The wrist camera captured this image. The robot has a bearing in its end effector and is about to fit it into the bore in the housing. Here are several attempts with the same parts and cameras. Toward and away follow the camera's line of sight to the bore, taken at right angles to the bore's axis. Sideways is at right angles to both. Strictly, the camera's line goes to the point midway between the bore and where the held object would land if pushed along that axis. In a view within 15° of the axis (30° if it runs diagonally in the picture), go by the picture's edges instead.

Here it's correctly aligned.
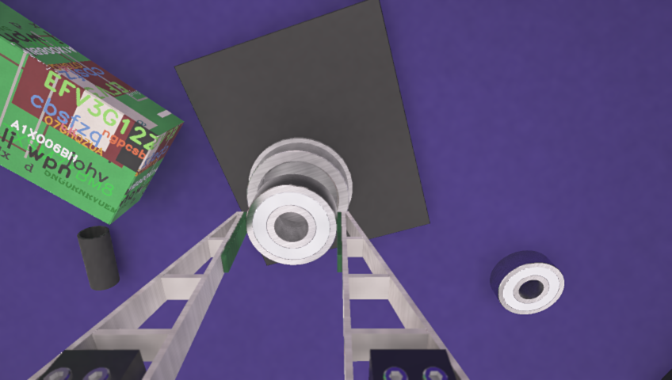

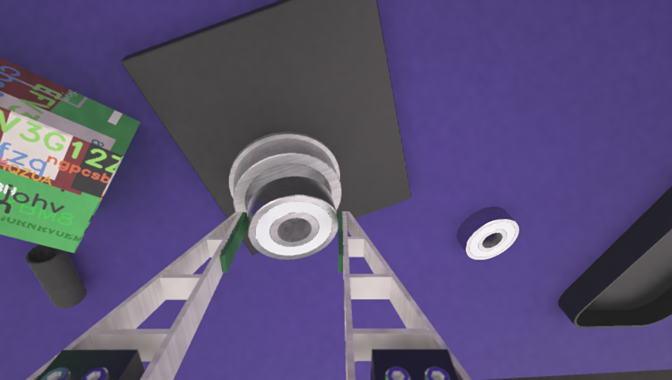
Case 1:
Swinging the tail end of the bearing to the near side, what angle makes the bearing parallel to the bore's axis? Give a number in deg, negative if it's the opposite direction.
+3
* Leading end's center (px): (291, 210)
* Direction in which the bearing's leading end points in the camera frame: [-0.21, -0.63, 0.74]

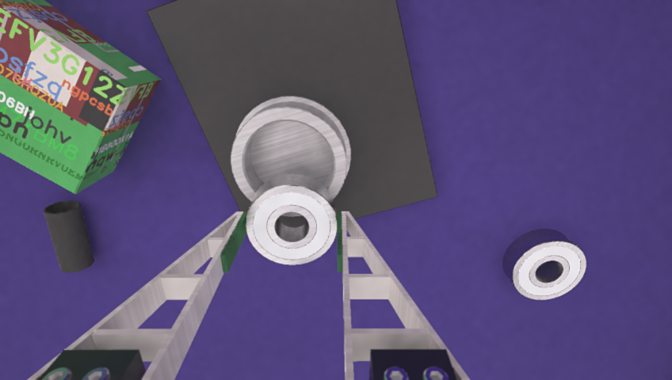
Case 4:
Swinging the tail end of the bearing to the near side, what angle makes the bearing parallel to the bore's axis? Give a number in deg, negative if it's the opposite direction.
-1
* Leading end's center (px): (293, 213)
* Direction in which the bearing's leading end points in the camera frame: [-0.05, -0.40, 0.92]

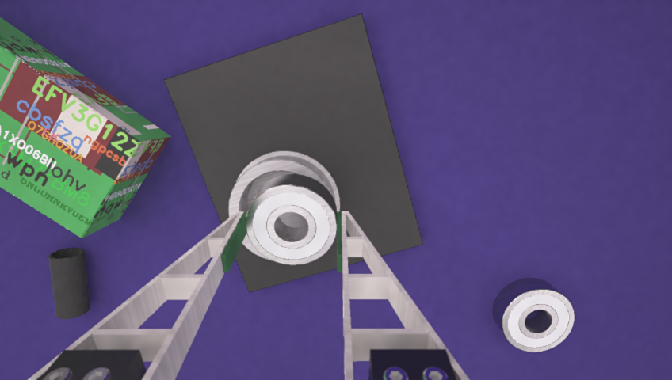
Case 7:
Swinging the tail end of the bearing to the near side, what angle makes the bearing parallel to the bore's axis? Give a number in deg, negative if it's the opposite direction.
+9
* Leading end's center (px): (294, 213)
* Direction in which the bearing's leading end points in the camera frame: [0.00, -0.40, 0.92]

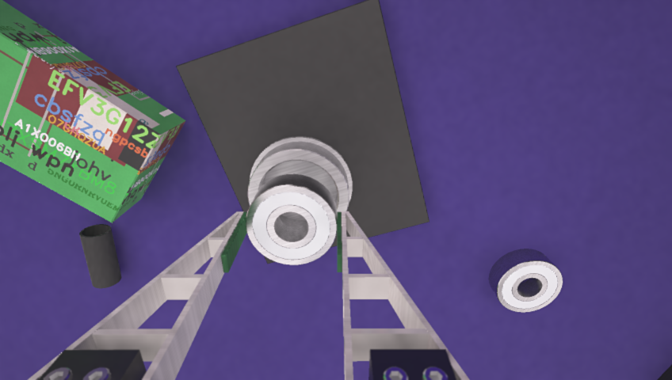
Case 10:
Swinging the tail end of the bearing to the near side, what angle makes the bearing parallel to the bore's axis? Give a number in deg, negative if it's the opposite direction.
0
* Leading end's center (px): (294, 213)
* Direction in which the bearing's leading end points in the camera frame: [0.00, -0.40, 0.92]

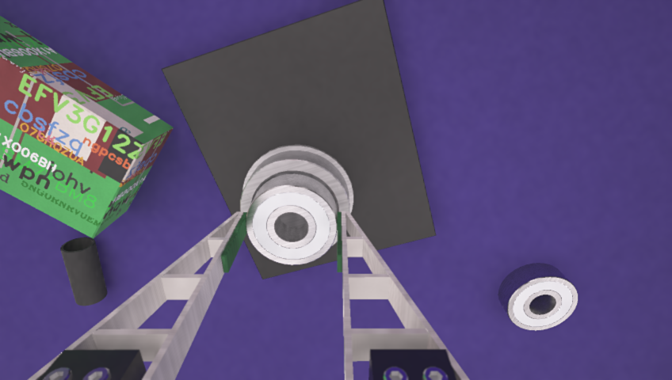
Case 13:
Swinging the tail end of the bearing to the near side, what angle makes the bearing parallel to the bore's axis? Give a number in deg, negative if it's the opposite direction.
0
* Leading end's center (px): (294, 213)
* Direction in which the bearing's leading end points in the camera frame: [0.00, -0.41, 0.91]

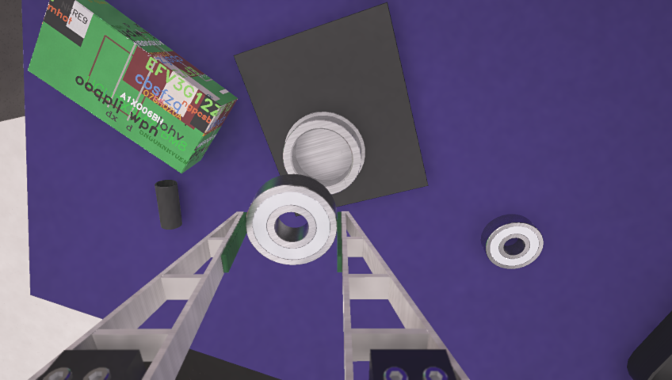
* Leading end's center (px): (294, 213)
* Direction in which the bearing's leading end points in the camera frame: [-0.02, -0.40, 0.92]

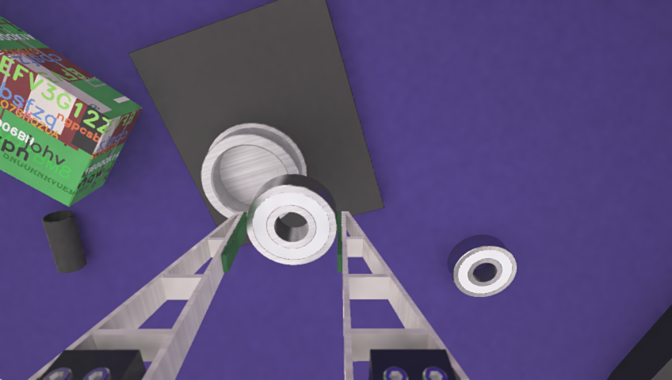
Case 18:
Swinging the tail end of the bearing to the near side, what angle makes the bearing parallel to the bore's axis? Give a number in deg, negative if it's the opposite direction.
0
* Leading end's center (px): (294, 213)
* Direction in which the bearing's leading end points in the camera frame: [0.00, -0.40, 0.92]
